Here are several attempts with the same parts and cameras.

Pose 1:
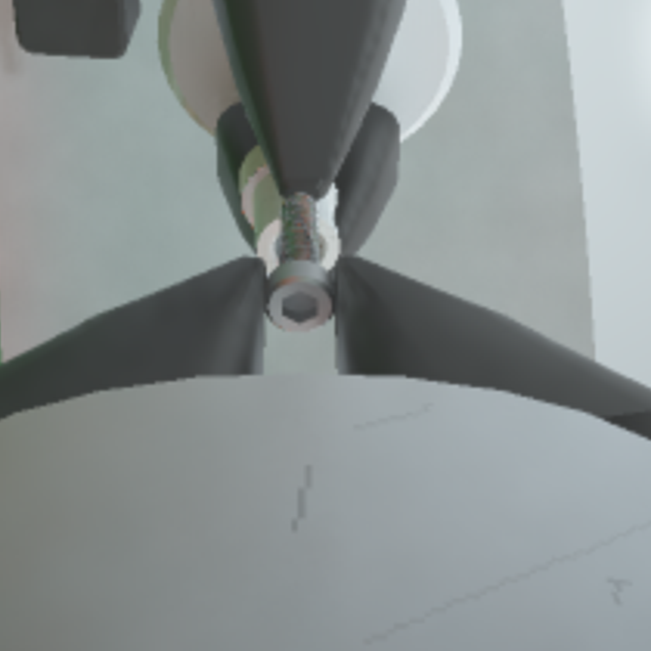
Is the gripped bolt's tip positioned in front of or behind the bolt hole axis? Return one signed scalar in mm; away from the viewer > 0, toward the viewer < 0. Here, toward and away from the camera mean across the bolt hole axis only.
-7.2

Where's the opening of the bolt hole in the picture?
[298, 249]

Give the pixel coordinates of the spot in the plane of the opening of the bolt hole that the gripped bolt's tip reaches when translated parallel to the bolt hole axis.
[298, 202]

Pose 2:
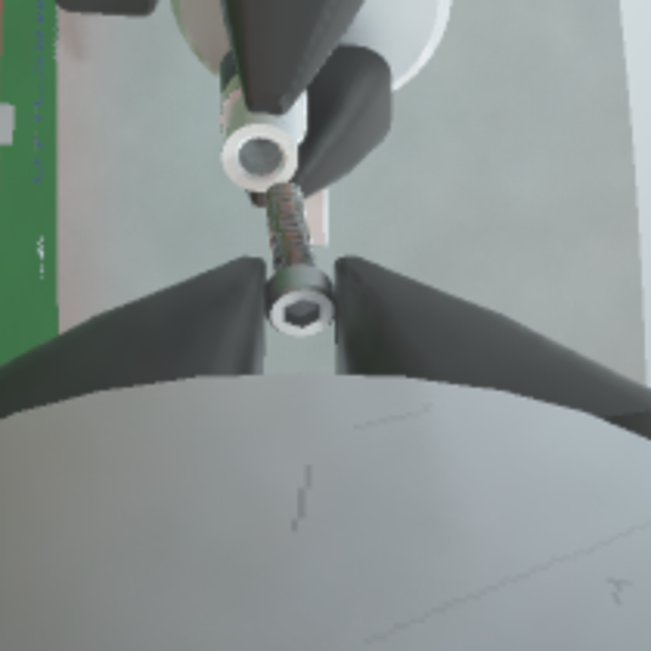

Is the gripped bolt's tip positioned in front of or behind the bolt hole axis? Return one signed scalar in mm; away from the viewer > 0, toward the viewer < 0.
-2.5

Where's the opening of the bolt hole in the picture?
[259, 158]

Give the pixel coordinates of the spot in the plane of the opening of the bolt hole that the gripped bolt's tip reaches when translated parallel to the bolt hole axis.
[284, 144]

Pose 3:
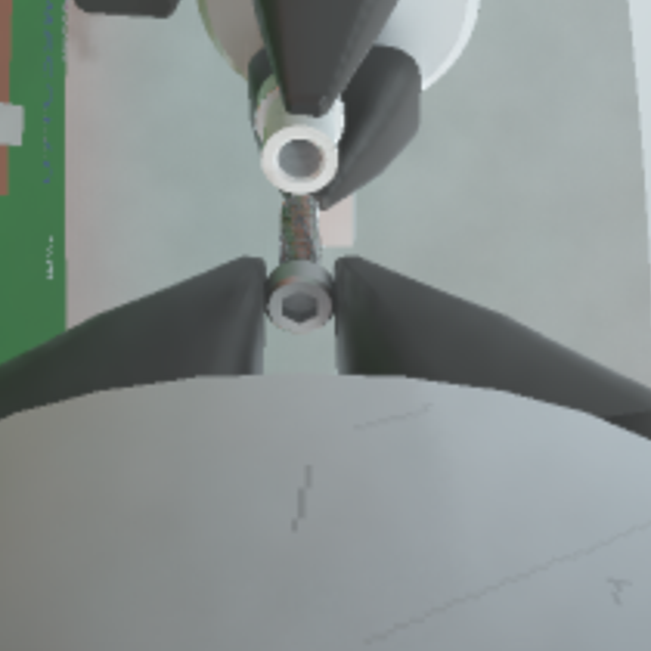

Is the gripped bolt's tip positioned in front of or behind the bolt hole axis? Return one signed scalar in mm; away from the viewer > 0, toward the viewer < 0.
0.0

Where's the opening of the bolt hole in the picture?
[299, 160]

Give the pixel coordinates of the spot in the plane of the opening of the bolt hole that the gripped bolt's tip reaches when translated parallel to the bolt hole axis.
[299, 160]

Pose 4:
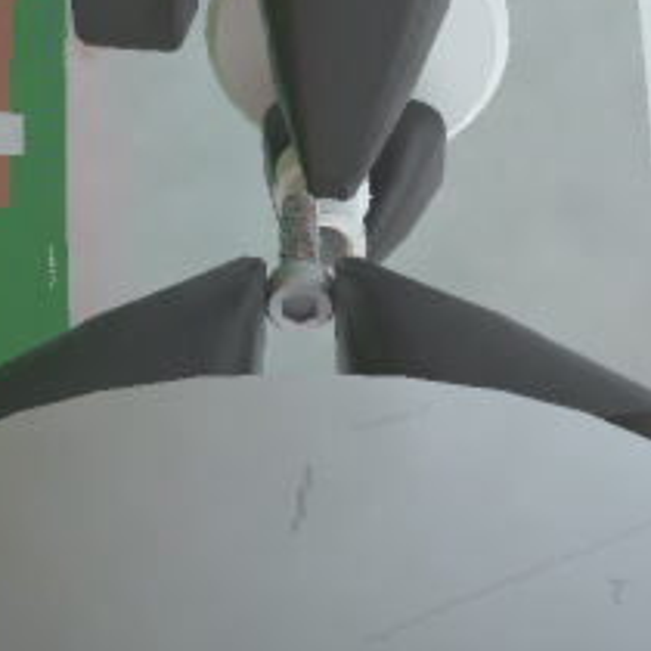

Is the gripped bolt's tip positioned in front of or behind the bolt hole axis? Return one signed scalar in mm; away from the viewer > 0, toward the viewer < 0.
-7.8

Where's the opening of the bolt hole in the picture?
[324, 248]

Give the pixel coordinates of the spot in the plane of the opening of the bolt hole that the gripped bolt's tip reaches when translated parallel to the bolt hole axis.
[299, 200]

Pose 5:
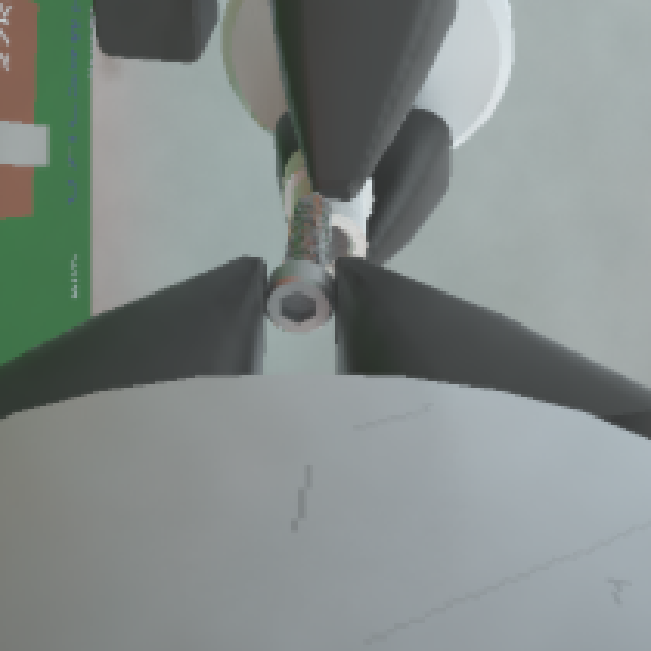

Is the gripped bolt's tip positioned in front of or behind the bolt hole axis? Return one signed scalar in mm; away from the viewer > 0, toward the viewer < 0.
-10.8

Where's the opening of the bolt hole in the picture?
[327, 246]

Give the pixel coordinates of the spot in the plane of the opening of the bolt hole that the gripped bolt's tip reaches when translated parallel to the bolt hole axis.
[314, 180]
